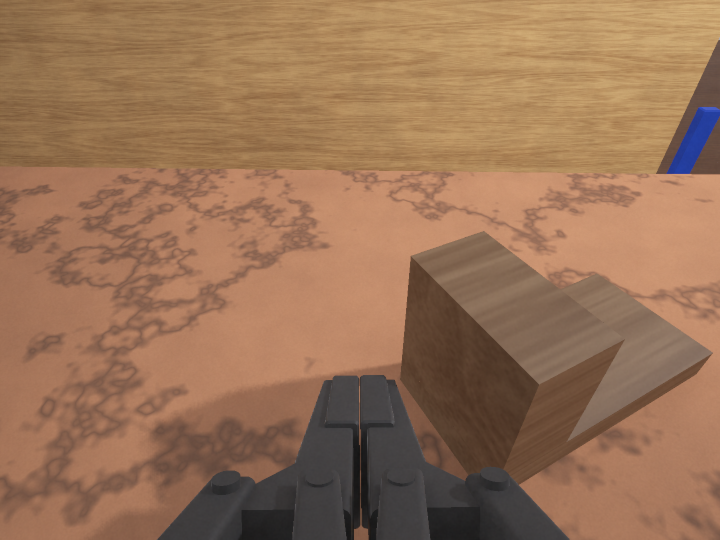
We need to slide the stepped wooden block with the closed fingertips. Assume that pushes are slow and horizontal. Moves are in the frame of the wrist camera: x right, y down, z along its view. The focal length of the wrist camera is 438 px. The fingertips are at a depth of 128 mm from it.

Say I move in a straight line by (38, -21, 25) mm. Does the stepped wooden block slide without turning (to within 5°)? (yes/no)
no
